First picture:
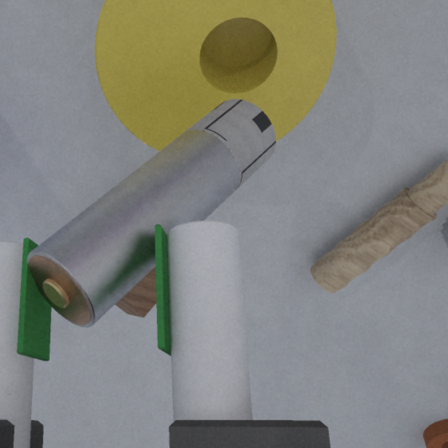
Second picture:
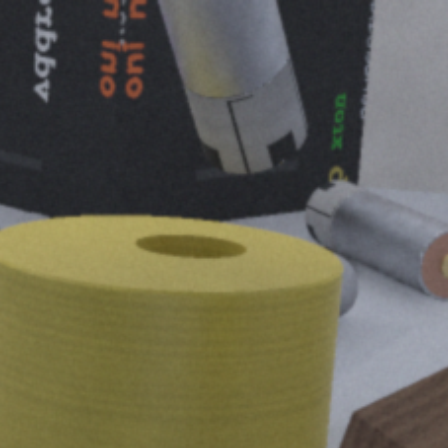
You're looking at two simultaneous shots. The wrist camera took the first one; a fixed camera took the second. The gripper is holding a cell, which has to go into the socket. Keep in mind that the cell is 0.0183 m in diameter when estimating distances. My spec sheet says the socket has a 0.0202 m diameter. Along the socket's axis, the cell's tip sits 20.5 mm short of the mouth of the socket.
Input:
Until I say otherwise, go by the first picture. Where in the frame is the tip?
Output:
[243, 132]
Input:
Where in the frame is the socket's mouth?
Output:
[237, 57]
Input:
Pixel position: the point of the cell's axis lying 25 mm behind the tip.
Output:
[183, 183]
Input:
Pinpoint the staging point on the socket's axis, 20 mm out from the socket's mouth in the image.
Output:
[239, 86]
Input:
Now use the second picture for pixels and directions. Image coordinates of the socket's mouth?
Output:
[191, 246]
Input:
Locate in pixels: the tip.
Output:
[255, 140]
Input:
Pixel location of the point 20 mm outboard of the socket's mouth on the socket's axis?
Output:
[198, 133]
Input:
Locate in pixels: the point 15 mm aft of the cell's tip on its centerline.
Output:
[236, 69]
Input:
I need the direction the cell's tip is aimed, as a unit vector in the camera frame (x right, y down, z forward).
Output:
[0.24, 0.63, 0.74]
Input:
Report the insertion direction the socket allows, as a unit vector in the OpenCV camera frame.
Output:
[-0.06, 0.93, 0.36]
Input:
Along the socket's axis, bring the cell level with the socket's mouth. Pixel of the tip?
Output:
[247, 257]
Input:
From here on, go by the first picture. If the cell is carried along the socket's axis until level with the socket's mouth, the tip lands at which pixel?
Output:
[241, 99]
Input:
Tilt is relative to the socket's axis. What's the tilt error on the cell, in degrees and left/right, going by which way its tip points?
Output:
33.3° right
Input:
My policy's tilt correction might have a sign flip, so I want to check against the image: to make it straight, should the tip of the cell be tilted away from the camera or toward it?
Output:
The tip should be tilted away from the camera.
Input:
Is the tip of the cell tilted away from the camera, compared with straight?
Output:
No
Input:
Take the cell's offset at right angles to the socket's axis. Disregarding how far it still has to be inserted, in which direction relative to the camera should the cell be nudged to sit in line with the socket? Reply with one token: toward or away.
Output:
toward
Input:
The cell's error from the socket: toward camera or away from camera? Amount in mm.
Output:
Away from camera, 12.0 mm.
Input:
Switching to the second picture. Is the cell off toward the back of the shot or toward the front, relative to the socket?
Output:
Toward the front
